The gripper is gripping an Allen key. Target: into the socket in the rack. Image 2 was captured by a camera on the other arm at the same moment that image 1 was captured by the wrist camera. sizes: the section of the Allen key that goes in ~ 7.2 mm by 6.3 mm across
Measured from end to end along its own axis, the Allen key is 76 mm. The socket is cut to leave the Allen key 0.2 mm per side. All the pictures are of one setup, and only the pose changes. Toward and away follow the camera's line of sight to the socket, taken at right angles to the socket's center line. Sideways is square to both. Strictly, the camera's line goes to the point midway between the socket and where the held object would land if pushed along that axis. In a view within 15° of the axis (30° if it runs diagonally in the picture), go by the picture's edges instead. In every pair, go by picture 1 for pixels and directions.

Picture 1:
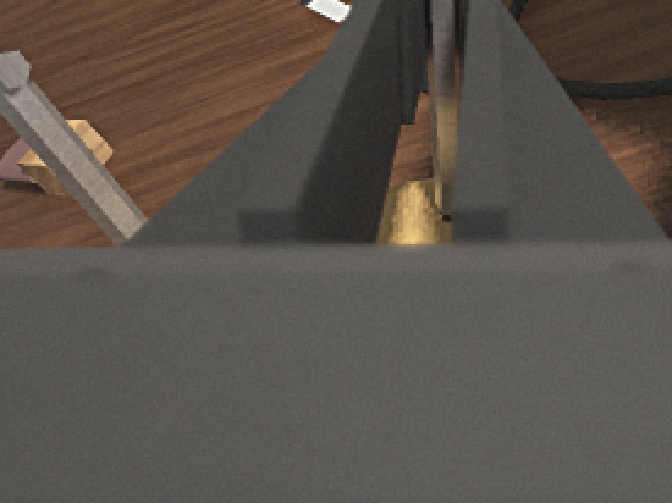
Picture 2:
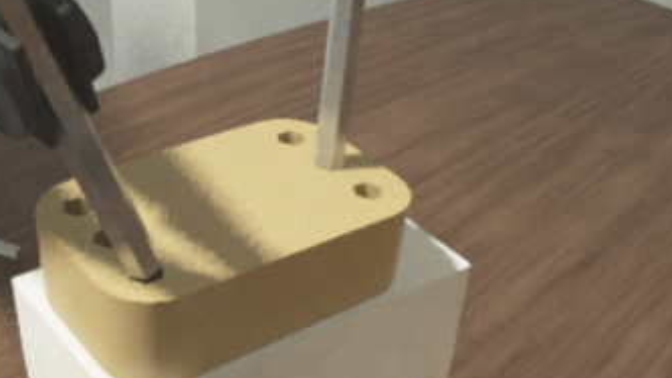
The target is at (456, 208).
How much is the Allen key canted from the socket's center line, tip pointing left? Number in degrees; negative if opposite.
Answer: 18

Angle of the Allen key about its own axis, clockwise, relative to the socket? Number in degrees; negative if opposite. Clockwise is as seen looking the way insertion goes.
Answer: -3

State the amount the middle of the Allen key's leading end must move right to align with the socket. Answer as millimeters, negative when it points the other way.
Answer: 0.1

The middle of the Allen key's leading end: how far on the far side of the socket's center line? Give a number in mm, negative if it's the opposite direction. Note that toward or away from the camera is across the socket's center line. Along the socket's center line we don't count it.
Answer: 0.0

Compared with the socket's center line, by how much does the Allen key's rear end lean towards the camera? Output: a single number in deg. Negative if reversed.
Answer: 12

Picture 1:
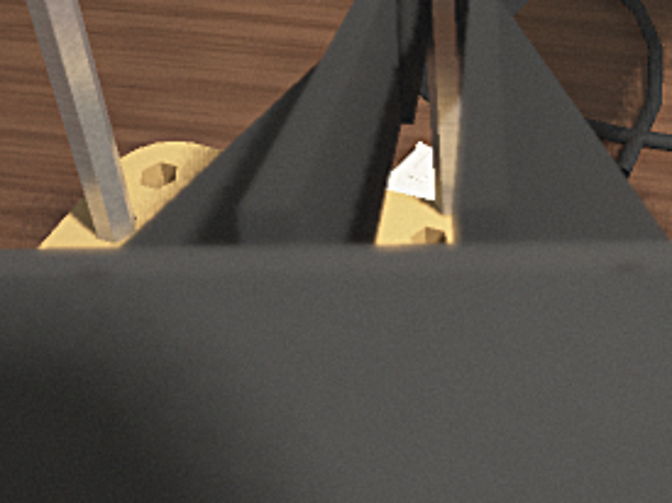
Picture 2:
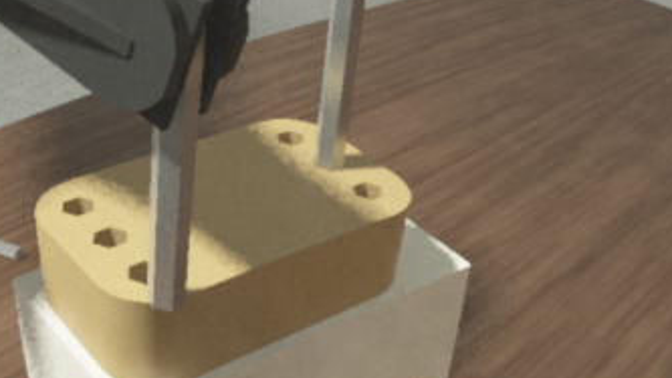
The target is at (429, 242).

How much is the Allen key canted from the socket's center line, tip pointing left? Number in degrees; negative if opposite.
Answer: -3

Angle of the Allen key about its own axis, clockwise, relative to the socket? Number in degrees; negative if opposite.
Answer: -15

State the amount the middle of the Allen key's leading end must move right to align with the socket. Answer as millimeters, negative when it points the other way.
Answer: -4.4

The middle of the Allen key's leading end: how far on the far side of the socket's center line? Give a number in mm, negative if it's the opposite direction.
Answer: 9.1

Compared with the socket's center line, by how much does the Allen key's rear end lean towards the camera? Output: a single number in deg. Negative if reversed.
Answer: -1

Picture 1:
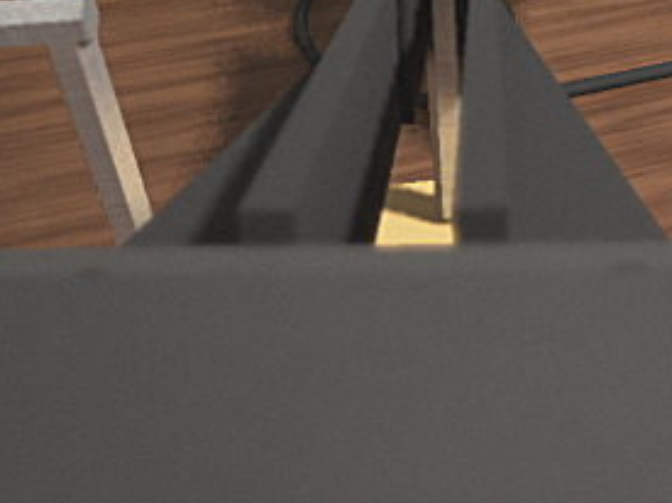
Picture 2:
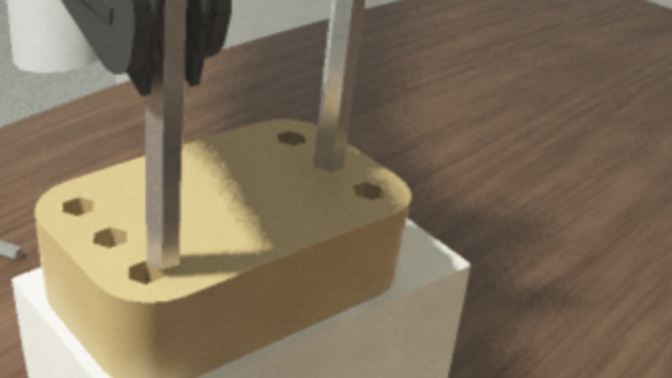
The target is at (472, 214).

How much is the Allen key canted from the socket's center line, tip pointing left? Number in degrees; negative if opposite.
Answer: 0

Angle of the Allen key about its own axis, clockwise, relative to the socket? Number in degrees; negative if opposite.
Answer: 7

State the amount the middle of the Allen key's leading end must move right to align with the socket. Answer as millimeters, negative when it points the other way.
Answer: 3.8

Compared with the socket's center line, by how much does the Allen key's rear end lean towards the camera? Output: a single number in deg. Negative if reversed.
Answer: -1

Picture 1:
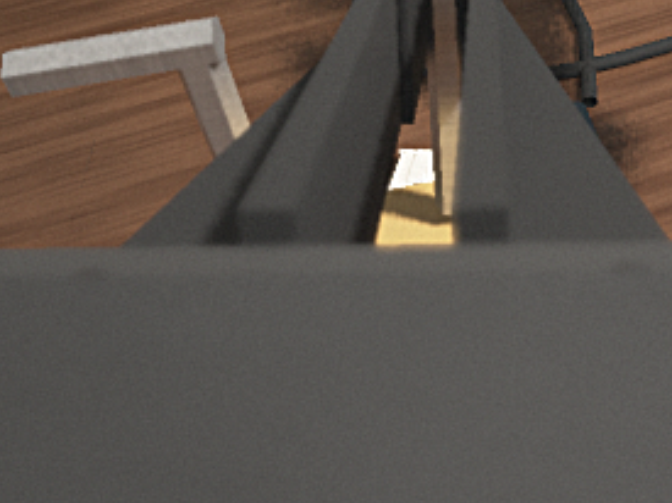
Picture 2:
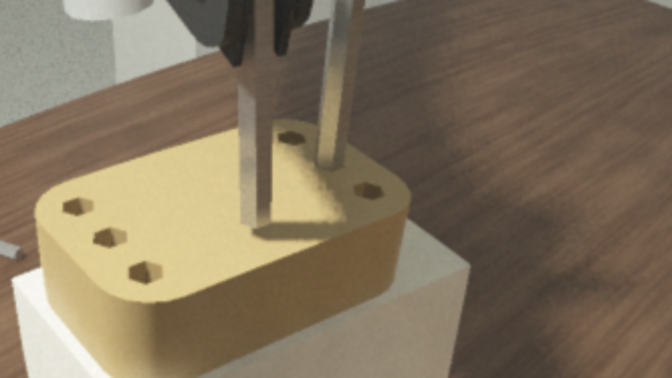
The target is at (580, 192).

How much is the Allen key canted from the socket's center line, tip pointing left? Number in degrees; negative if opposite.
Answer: 5

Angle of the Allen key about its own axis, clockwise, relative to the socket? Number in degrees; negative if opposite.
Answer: 6

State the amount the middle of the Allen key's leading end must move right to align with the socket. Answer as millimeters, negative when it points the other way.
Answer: 25.8

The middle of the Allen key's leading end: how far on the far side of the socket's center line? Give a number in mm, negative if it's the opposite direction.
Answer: -1.6

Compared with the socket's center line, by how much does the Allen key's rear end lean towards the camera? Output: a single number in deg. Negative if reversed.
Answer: -2
